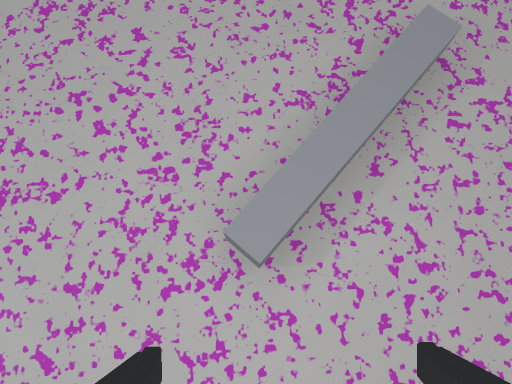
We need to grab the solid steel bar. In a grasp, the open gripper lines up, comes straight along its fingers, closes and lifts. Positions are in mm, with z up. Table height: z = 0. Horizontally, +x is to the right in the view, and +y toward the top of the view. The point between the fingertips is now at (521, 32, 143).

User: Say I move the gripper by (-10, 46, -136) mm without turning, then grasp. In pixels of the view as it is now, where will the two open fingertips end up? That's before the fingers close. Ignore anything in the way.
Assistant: (199, 262) and (314, 260)

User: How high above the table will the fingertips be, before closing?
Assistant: 8 mm

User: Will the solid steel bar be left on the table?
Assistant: Yes

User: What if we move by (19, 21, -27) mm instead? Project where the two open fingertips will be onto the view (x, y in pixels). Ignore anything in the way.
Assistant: (231, 296) and (431, 292)

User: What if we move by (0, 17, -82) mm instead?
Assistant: (201, 306) and (349, 304)
